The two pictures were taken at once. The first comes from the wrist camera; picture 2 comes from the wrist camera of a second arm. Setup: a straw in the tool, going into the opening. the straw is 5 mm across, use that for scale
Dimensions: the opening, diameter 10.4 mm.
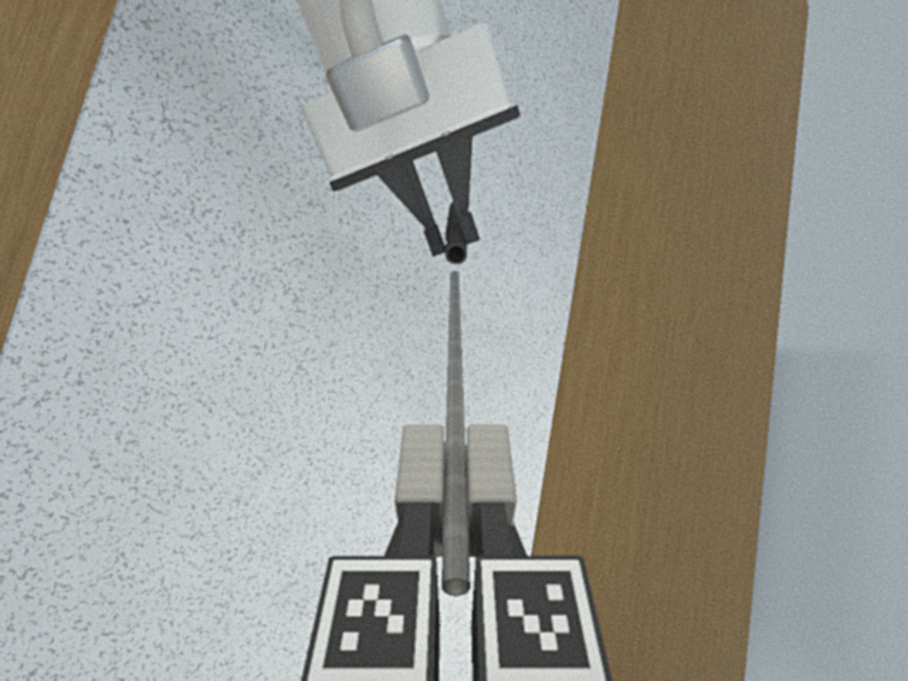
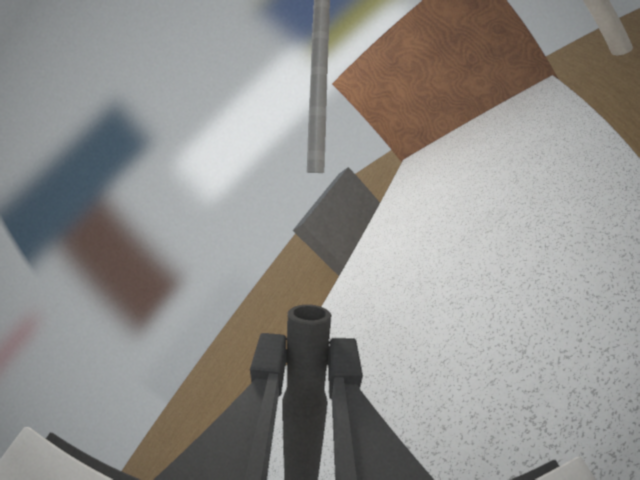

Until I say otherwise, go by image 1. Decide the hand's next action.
Move the straw 2.2 mm away from the camera. Then push it straight in.
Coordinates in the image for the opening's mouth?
(456, 254)
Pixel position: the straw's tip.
(454, 275)
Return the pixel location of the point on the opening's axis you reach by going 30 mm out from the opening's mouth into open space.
(455, 270)
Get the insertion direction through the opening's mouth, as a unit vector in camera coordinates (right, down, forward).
[0.02, -0.49, 0.87]
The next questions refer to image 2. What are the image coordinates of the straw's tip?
(315, 172)
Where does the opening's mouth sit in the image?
(309, 312)
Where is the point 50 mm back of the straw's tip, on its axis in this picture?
(321, 18)
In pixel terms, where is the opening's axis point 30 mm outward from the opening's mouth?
(315, 217)
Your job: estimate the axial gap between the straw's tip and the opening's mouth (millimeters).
42.7 mm
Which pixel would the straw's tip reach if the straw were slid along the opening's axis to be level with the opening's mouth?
(307, 315)
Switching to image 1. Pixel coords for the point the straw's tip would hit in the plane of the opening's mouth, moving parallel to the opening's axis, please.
(456, 250)
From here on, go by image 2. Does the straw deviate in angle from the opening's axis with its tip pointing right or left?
right
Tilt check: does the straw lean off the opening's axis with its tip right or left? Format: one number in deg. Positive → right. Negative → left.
2
